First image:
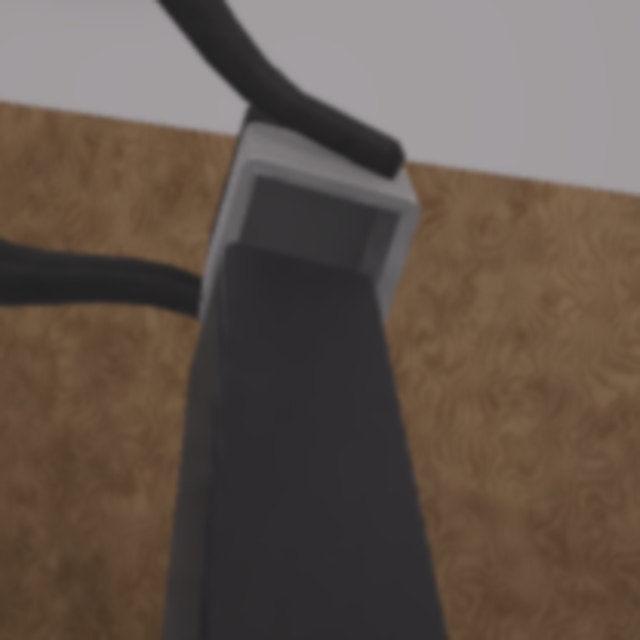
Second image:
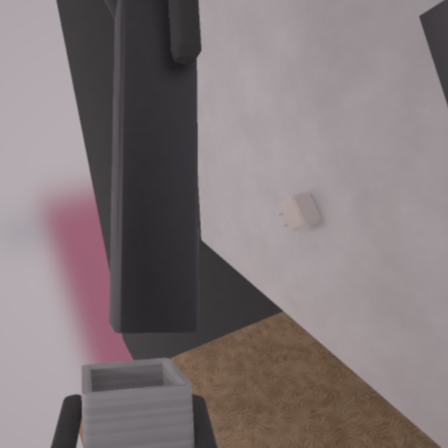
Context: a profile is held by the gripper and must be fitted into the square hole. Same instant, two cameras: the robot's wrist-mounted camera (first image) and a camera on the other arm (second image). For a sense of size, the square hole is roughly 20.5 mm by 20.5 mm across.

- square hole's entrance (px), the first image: (308, 264)
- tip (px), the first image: (281, 328)
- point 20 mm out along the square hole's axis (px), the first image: (313, 320)
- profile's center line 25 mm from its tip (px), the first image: (285, 428)
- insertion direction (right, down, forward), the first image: [-0.02, -0.23, 0.97]
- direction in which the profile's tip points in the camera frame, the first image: [-0.03, -0.29, 0.96]
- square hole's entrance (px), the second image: (131, 373)
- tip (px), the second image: (150, 326)
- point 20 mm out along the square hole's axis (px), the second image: (127, 294)
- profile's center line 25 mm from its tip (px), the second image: (151, 228)
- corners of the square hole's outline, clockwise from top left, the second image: (90, 366), (162, 360), (180, 382), (92, 390)
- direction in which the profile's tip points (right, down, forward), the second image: [-0.01, 0.99, -0.12]
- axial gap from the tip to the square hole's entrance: 11.9 mm
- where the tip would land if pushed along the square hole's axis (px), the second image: (153, 374)
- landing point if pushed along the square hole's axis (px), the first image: (280, 294)
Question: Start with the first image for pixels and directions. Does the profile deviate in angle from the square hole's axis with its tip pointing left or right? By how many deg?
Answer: 0°
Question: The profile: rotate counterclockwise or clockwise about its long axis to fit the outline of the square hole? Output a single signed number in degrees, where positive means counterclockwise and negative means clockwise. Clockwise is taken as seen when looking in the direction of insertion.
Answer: 0
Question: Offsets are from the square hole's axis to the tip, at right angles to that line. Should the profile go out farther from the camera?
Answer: No
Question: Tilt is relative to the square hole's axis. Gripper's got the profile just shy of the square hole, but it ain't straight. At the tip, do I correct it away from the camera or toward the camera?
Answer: Away
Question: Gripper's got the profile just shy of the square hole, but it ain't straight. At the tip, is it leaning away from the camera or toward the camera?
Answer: Toward
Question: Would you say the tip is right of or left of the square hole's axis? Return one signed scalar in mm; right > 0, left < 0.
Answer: -4.0
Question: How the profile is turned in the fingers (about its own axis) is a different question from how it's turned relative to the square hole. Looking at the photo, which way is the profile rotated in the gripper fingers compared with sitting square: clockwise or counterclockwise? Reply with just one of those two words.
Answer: clockwise
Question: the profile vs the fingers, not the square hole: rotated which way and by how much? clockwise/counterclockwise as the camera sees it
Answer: clockwise, 17°
